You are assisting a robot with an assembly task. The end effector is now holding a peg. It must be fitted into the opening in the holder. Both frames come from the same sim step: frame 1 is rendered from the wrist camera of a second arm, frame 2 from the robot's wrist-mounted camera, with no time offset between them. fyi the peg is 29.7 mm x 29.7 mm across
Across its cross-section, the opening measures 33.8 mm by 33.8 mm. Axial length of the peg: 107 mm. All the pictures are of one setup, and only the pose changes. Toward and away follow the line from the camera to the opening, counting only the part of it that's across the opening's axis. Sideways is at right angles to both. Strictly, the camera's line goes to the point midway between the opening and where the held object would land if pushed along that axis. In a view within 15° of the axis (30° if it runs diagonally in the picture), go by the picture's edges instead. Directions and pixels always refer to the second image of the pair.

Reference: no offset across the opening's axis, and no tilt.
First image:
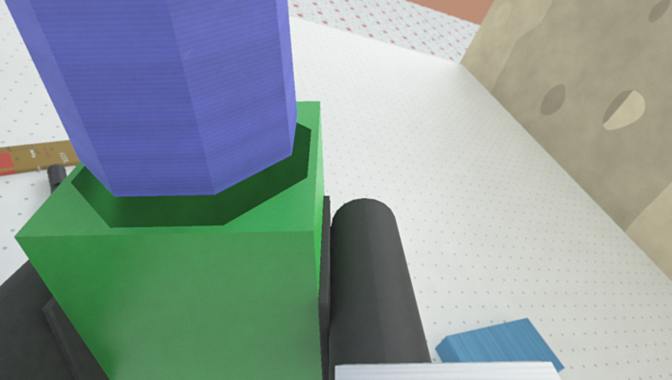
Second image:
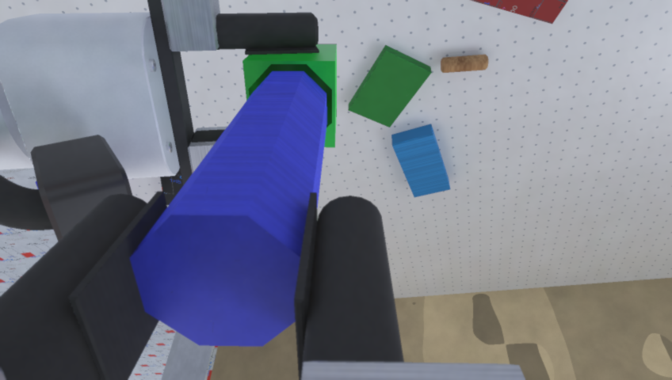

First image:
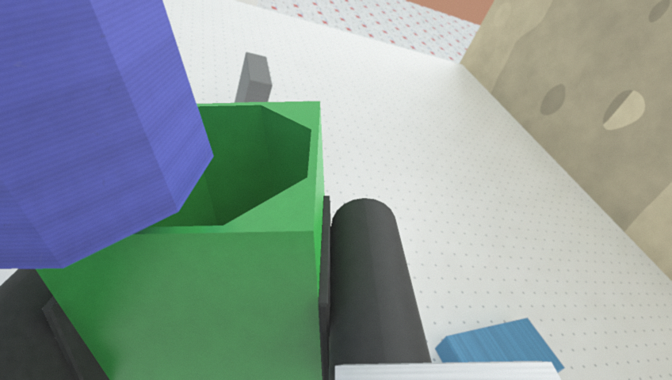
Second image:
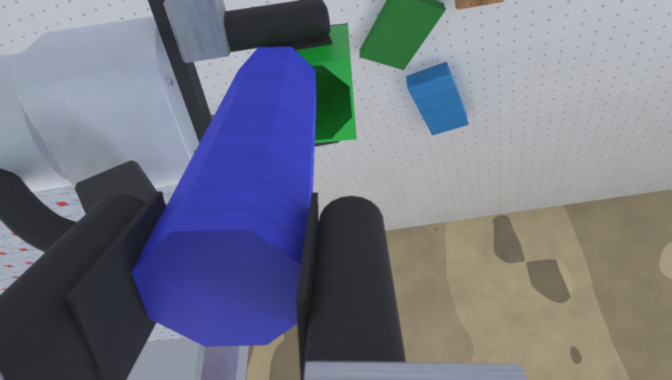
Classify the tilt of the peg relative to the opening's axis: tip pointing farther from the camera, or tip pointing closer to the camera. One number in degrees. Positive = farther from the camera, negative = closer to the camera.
5
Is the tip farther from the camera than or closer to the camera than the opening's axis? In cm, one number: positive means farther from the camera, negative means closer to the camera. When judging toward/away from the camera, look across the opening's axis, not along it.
-0.73
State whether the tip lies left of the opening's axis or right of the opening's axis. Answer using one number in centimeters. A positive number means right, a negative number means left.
-1.39
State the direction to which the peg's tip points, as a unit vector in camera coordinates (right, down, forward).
[-0.03, -0.56, 0.83]
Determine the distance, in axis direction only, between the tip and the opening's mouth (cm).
0.23 cm
